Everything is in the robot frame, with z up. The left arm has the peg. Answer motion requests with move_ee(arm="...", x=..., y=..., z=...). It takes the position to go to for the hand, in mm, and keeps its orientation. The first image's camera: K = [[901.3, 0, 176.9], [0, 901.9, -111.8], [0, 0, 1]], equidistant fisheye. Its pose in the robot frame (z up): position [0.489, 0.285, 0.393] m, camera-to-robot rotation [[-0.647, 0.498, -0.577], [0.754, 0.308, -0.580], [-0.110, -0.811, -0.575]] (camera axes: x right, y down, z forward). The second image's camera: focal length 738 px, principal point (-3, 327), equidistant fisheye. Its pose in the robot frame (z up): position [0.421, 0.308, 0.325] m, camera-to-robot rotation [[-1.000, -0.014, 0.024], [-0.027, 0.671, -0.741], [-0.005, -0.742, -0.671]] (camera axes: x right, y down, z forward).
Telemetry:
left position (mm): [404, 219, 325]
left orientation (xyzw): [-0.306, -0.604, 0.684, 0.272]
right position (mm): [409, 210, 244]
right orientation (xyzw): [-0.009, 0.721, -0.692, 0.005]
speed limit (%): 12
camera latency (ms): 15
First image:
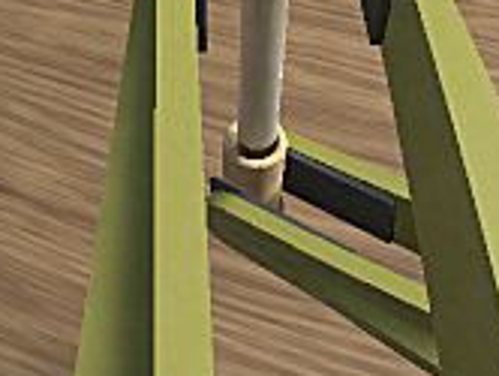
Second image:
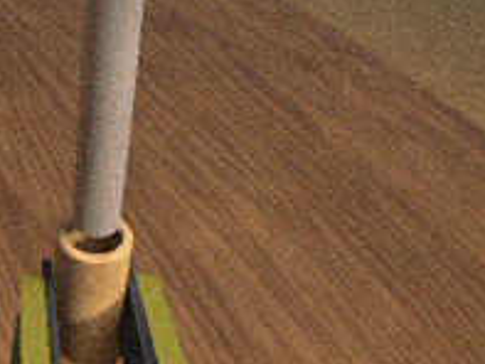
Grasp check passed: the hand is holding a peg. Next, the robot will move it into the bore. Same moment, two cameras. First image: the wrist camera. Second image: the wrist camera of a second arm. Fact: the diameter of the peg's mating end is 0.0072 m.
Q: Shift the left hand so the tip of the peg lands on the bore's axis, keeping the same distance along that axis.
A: move_ee(arm="left", x=404, y=219, z=325)
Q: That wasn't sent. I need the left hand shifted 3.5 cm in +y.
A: move_ee(arm="left", x=404, y=254, z=325)
